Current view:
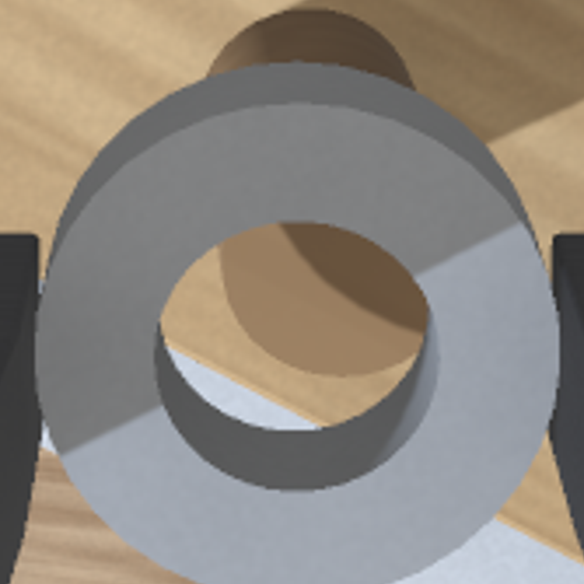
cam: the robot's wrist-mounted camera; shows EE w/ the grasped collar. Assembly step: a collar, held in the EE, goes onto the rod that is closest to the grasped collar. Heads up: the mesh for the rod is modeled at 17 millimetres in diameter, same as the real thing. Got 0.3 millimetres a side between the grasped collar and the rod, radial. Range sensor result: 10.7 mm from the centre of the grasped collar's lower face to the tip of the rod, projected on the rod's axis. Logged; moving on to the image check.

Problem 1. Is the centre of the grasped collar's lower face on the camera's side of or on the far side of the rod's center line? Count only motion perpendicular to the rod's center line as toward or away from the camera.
Camera's side

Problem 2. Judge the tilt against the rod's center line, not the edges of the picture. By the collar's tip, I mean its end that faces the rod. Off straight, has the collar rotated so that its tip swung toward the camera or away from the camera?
Away from the camera

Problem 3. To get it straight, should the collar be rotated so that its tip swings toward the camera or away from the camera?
Toward the camera

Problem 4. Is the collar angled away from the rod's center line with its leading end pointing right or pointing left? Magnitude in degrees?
Right, 3°

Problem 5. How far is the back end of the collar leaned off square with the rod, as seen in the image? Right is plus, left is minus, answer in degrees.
-3°

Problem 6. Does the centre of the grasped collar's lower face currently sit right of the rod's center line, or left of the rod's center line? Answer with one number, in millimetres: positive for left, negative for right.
4.0

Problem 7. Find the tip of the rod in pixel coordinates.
(346,262)

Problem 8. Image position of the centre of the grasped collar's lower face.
(293,303)

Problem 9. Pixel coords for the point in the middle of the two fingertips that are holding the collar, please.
(295,334)

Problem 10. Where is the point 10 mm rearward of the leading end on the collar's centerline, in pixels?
(296,353)

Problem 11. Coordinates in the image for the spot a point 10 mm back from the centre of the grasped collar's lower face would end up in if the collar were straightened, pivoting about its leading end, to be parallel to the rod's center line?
(306,363)

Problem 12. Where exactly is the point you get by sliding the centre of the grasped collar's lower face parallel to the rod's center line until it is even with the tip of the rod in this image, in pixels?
(281,244)

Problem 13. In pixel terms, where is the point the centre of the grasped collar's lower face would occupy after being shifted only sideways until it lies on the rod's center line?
(361,321)
